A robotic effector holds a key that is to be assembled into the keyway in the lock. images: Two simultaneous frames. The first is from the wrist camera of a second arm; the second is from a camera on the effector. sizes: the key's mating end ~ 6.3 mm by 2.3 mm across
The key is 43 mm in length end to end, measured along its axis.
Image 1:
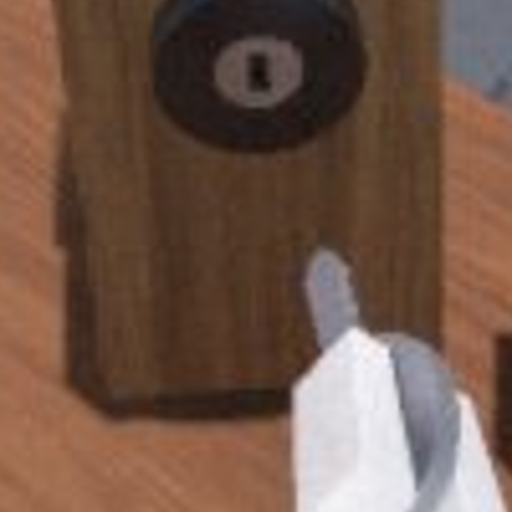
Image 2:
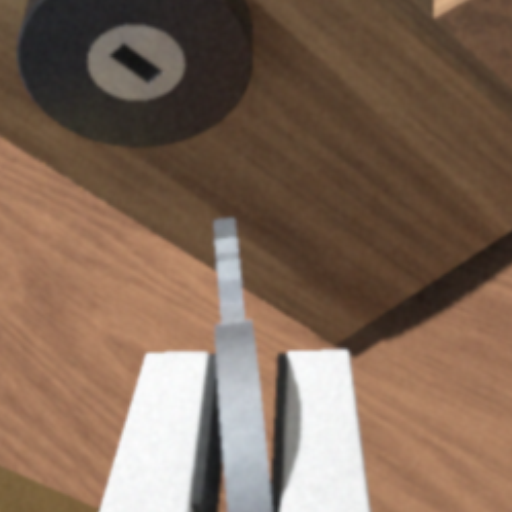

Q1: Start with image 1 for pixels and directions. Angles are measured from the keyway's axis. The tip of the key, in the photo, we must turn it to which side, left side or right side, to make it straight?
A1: right
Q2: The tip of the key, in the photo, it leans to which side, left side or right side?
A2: left
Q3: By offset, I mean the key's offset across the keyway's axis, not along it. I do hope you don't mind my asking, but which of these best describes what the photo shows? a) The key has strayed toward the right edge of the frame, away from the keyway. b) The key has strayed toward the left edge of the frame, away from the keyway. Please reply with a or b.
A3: a
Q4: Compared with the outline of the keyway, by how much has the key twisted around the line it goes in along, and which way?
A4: Clockwise, 42°.
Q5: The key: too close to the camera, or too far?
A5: Too far
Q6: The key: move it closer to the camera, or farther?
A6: Closer
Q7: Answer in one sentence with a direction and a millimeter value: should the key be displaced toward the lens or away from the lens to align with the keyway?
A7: It should be displaced 10.1 mm toward the lens.
